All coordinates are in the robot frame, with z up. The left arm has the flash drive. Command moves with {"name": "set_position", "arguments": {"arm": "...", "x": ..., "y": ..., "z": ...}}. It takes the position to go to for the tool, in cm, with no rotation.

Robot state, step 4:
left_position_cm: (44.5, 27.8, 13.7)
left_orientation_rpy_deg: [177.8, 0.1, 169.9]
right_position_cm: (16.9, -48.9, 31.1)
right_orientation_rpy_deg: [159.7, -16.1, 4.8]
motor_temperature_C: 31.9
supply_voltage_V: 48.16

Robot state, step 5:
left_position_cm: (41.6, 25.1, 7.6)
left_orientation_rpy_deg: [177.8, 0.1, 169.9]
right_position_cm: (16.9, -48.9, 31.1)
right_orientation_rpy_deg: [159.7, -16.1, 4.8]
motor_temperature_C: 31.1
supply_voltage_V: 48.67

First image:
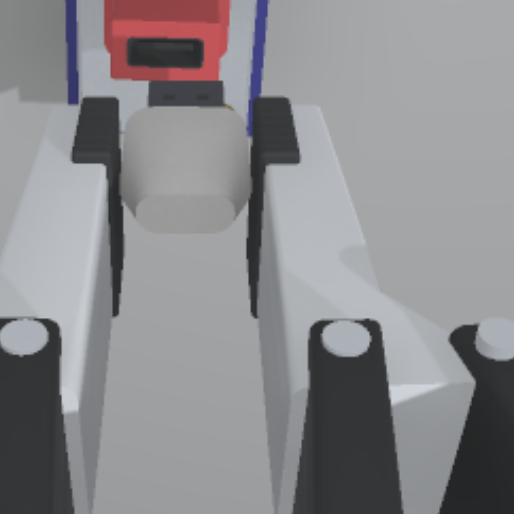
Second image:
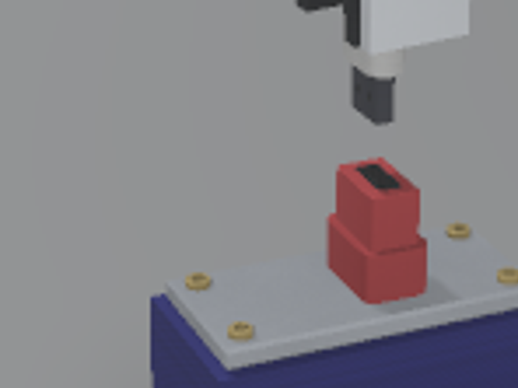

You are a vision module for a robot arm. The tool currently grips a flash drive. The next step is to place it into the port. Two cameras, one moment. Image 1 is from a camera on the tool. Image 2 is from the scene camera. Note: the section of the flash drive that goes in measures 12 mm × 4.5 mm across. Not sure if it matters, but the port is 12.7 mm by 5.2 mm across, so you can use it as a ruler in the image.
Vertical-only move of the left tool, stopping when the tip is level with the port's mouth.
{"name": "set_position", "arguments": {"arm": "left", "x": 41.6, "y": 25.1, "z": 6.2}}

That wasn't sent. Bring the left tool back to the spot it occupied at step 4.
{"name": "set_position", "arguments": {"arm": "left", "x": 44.5, "y": 27.8, "z": 13.7}}

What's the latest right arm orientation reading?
[159.7, -16.1, 4.8]

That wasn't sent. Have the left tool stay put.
{"name": "set_position", "arguments": {"arm": "left", "x": 41.6, "y": 25.1, "z": 7.6}}
